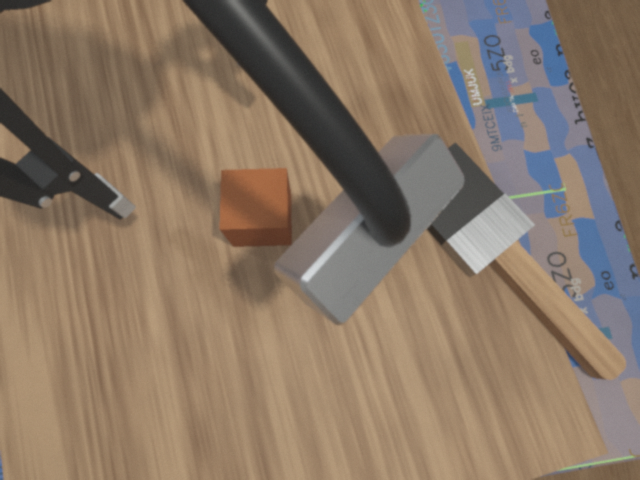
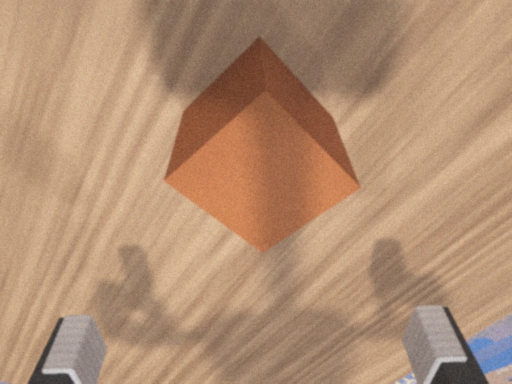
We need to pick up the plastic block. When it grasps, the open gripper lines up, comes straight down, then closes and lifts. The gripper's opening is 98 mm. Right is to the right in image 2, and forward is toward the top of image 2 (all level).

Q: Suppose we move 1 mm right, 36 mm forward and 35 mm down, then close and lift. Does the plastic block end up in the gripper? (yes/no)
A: no
